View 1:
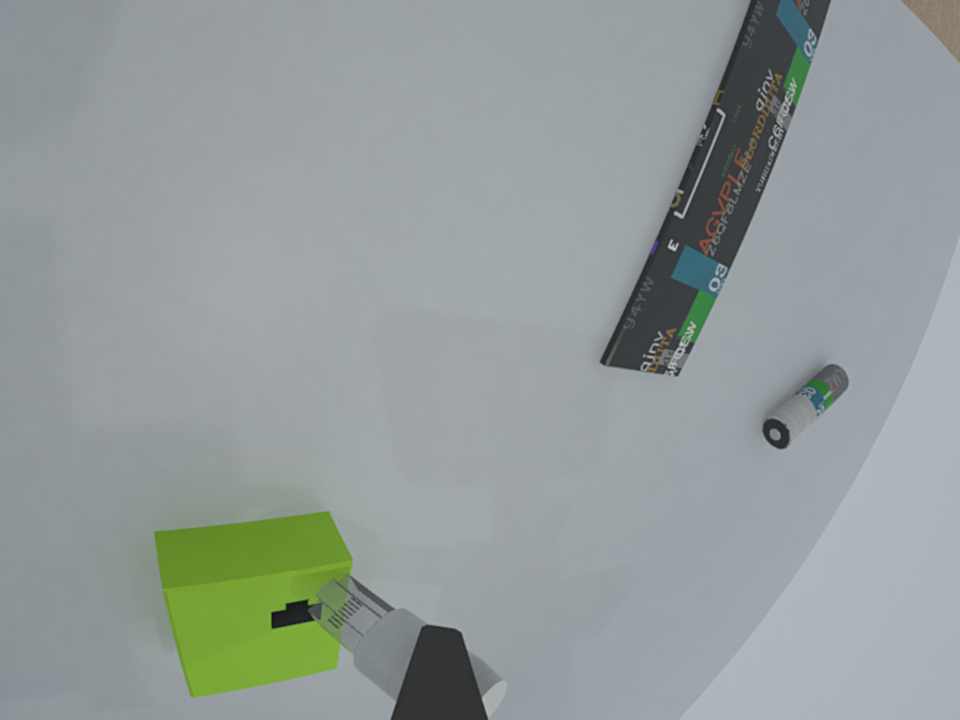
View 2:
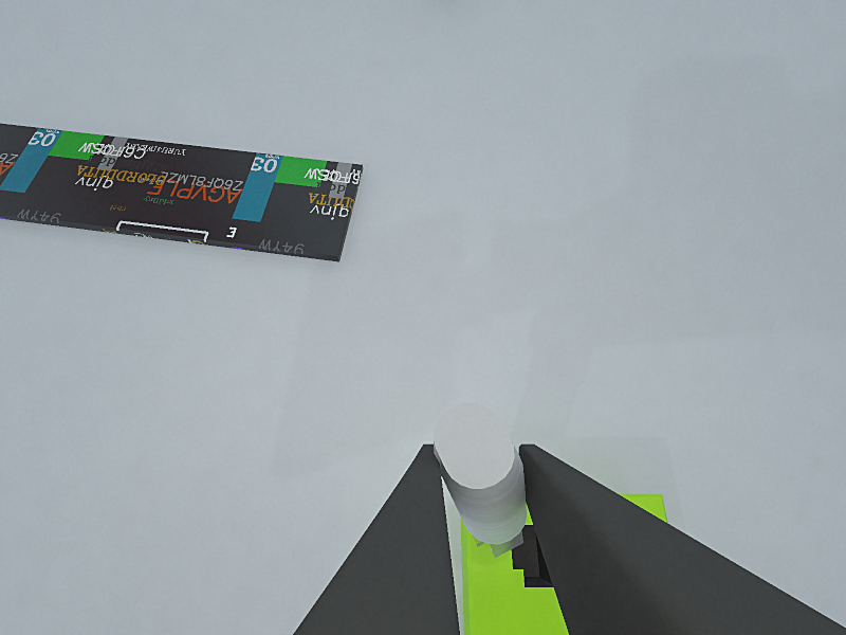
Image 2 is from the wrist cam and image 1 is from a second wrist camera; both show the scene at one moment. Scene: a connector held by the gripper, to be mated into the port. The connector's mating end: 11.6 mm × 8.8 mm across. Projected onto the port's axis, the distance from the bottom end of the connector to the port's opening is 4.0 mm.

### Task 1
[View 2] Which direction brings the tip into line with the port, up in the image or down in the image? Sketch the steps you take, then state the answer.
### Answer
Tip at (495, 523), port at (538, 555)
Gap along the axis ≈ 4.0 mm
Pushed straight in, it lands at (492, 522)
Its miss has a component of 32.8 px up in the image
Scale that way ≈ 5.17 px/mm
Offset = 32.8 / 5.17 = 6.3 mm
Answer: Down
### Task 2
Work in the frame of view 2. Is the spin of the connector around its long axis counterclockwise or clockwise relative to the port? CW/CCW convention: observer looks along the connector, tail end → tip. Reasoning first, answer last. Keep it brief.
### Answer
Across its tip, its midline runs from (476, 533) to (513, 513)
Matched to the port, that would run from (474, 523) to (516, 522)
So it's rolled about 24° counterclockwise
Answer: Counterclockwise
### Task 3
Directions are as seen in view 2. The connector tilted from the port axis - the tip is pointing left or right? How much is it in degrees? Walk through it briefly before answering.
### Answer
Tip at (495, 523)
30 mm back along its center line: (479, 468)
If it were straight, that would be at (526, 530)
The difference has a component of 40.0 px left
At about 6.46 px/mm, that's 40.0 / 6.46 = 6.2 mm
Its tail end leans asin(6.2 / 30) = 12° that way, so its tip points right
Answer: Right, 12°
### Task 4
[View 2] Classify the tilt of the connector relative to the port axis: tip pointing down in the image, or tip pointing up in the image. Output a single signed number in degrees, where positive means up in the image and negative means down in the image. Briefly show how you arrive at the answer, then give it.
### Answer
Tip at (495, 523)
30 mm back along its center line: (479, 468)
If it were straight, that would be at (526, 530)
The difference has a component of 62.2 px up in the image
At about 7.01 px/mm, that's 62.2 / 7.01 = 8.9 mm
Its tail end leans asin(8.9 / 30) = 17° that way, so its tip points down in the image
Answer: -17
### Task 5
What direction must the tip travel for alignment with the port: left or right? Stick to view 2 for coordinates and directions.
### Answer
Right
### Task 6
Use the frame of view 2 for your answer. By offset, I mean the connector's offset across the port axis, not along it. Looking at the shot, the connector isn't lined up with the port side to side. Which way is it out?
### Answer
Left
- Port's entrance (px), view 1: (296, 616)
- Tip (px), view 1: (332, 599)
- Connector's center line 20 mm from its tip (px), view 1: (400, 653)
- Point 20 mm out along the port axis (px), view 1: (329, 691)
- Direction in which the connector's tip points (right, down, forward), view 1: [-0.77, -0.25, 0.58]
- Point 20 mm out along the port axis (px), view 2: (566, 567)
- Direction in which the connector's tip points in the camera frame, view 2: [0.21, 0.64, 0.74]
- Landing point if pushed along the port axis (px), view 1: (326, 585)
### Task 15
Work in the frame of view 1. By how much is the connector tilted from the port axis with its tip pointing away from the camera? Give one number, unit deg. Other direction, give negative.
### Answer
+7
